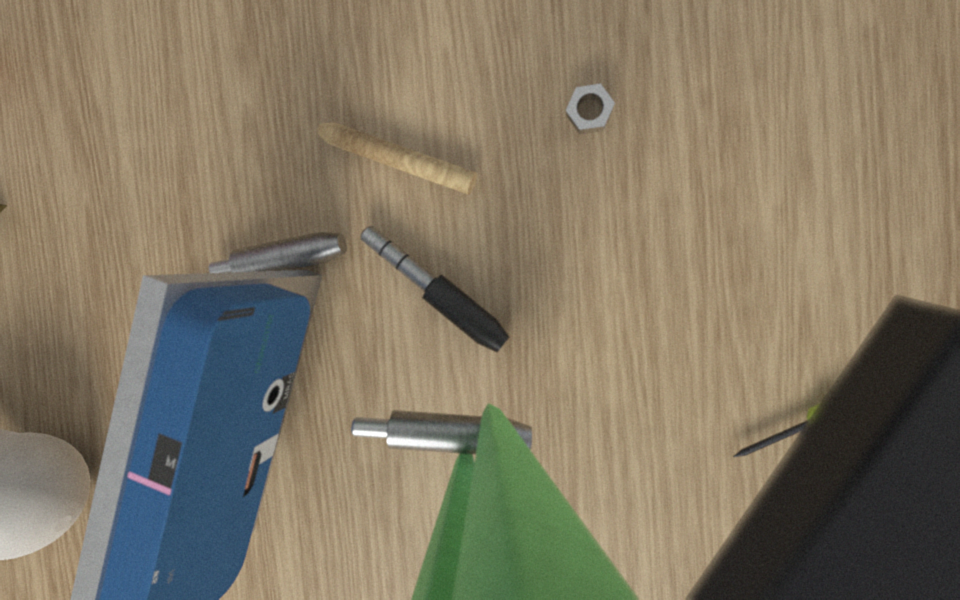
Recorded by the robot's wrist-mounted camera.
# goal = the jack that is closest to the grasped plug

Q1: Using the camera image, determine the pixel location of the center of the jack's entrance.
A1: (273, 395)

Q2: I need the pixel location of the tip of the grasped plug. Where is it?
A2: (352, 426)

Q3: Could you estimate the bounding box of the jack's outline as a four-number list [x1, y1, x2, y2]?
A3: [266, 385, 279, 405]

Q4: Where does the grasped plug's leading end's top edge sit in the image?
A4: (353, 419)

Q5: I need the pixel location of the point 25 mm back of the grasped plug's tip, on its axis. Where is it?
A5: (439, 432)

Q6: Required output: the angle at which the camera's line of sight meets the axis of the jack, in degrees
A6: 65°

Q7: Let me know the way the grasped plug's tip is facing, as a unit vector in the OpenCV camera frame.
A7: [-1.00, -0.07, 0.00]

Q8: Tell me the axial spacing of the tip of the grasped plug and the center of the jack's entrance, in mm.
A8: 26 mm

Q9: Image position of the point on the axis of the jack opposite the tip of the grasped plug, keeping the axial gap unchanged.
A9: (353, 425)

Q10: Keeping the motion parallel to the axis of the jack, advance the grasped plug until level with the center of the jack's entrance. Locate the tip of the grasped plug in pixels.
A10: (272, 395)

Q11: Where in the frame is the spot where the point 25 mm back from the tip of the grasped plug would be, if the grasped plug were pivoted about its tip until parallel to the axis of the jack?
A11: (433, 457)

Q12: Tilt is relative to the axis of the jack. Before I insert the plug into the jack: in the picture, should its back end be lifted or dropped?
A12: Dropped

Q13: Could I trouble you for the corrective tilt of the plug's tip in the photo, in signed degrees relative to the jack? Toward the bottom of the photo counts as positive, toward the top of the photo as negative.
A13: -16°

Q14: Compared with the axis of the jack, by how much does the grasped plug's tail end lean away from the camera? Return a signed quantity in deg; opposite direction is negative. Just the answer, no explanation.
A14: 4

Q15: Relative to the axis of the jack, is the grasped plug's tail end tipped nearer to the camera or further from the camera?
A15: Further

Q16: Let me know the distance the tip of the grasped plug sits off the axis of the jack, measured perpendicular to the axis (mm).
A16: 1 mm
